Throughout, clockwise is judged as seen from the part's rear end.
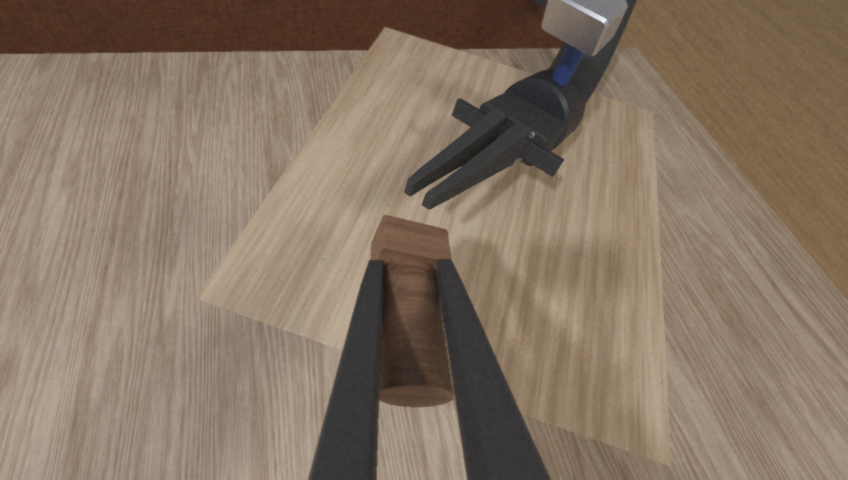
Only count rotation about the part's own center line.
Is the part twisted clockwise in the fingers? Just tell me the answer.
Yes
